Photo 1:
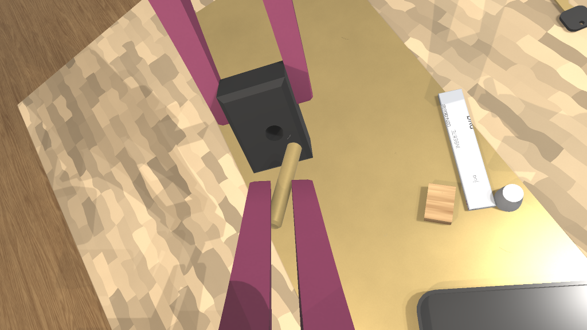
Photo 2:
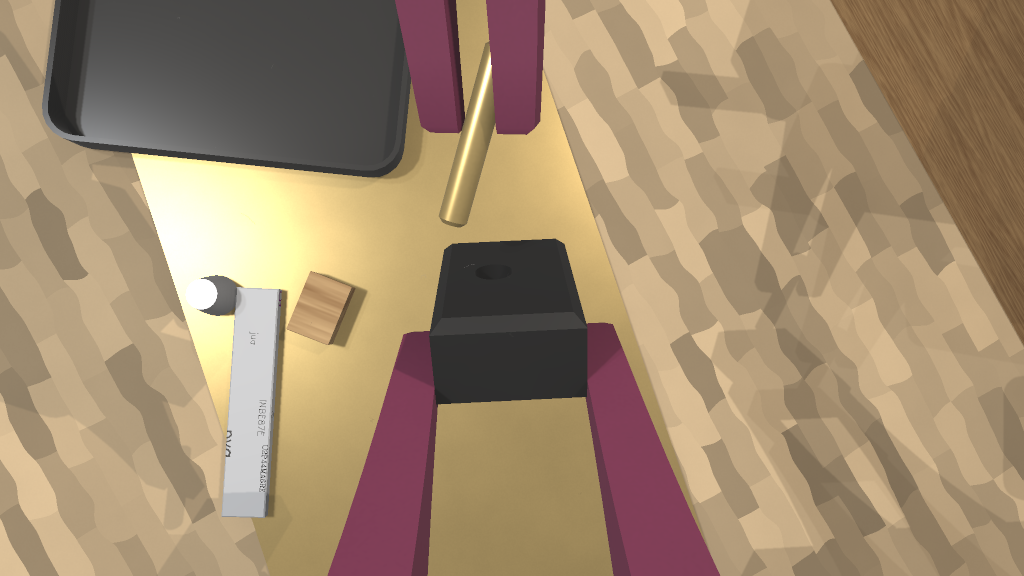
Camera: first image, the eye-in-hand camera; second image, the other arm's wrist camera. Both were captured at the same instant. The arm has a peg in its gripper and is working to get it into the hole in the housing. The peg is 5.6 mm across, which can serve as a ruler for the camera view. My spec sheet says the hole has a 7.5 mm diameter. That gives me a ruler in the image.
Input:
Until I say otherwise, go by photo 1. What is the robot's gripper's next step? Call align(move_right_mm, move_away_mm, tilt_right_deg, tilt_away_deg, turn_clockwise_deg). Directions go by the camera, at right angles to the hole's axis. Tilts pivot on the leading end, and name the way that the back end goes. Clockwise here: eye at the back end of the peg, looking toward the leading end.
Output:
align(-7.6, 0.7, 16, -15, 0)
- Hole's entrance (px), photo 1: (274, 133)
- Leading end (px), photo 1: (294, 145)
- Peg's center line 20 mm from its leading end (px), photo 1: (282, 190)
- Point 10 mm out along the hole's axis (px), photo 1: (274, 148)
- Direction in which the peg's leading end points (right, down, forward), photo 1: [0.22, -0.80, 0.56]
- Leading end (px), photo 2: (451, 224)
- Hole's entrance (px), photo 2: (493, 271)
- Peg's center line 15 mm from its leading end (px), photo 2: (472, 147)
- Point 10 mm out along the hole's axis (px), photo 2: (490, 223)
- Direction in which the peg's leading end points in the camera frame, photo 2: [-0.28, 0.93, 0.24]
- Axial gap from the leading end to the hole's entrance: 9.8 mm
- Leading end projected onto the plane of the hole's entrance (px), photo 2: (455, 271)
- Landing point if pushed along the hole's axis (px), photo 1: (293, 130)
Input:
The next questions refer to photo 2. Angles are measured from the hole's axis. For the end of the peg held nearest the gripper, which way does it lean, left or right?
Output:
right
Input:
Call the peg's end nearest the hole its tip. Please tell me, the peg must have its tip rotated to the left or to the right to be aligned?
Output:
To the right.
